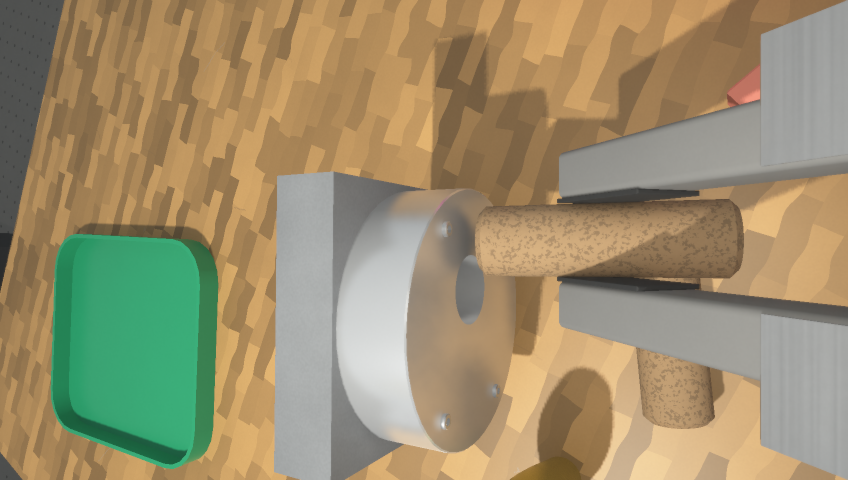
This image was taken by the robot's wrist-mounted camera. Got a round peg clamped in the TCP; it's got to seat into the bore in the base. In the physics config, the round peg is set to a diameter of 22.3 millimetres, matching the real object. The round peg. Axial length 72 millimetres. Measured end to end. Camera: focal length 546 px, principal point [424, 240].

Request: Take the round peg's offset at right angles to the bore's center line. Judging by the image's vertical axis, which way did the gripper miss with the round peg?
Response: Up
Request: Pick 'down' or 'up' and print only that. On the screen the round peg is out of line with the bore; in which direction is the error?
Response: up
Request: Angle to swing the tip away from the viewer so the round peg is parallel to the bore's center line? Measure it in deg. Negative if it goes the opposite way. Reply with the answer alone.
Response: 11
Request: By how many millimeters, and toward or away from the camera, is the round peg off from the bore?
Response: 1.5 mm toward the camera.
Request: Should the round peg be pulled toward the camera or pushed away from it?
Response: pushed
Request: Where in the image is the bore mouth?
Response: [470, 289]
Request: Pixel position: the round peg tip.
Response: [481, 241]
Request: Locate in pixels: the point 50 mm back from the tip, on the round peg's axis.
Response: [649, 239]
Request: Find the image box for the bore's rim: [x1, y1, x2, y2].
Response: [455, 255, 484, 324]
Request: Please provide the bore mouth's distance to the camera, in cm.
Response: 17.9 cm
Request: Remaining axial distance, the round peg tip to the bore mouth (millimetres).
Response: 4.2 mm
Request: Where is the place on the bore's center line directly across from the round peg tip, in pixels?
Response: [482, 290]
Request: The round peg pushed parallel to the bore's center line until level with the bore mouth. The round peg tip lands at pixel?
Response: [469, 241]
